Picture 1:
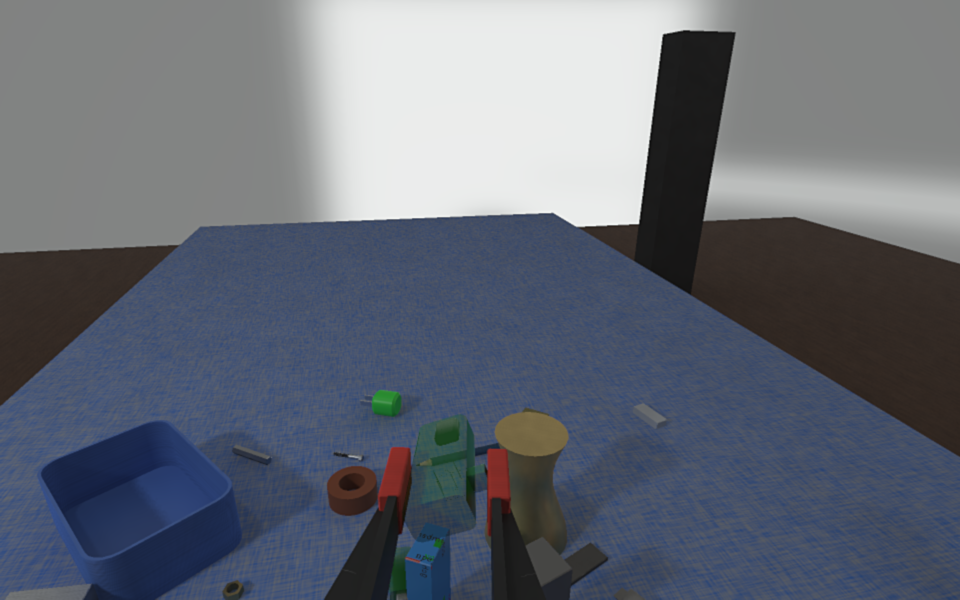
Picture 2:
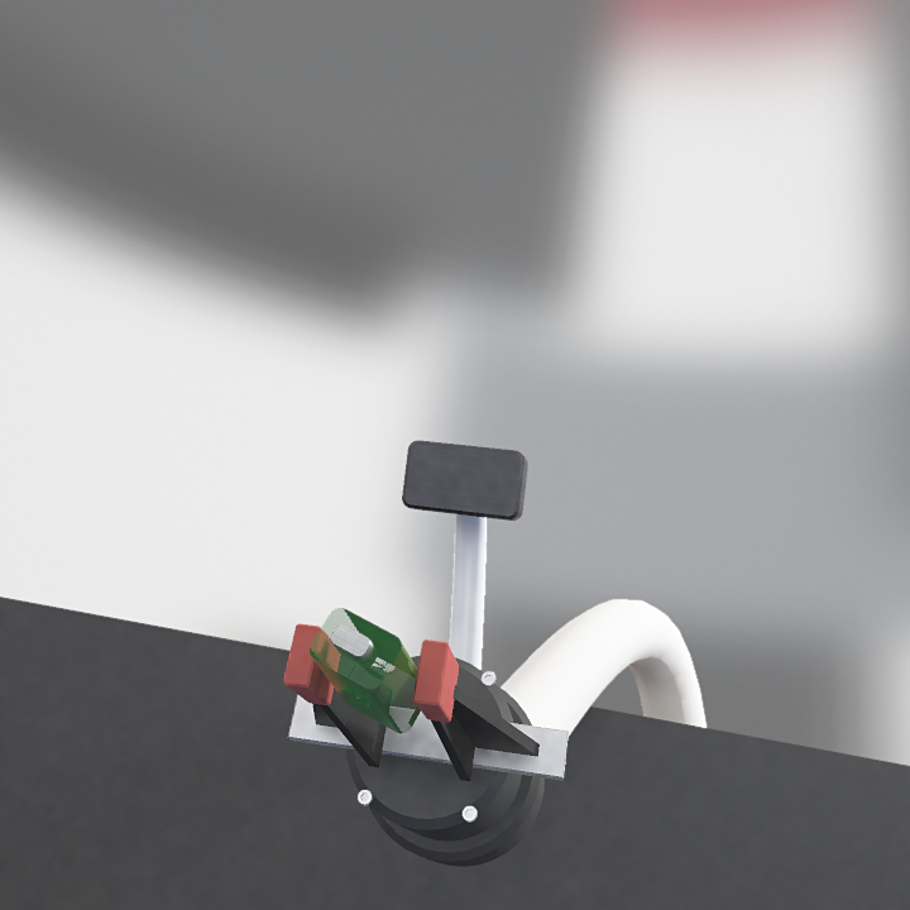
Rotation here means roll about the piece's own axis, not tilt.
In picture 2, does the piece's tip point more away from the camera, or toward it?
toward
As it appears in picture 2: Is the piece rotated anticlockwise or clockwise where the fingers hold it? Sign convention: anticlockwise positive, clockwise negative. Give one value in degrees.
-20
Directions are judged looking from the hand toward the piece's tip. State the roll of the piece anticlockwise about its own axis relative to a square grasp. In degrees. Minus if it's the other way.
20
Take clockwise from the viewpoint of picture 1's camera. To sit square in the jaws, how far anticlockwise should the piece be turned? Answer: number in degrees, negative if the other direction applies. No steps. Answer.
-20
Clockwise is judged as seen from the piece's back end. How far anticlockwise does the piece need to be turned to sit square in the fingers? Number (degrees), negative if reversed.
-20
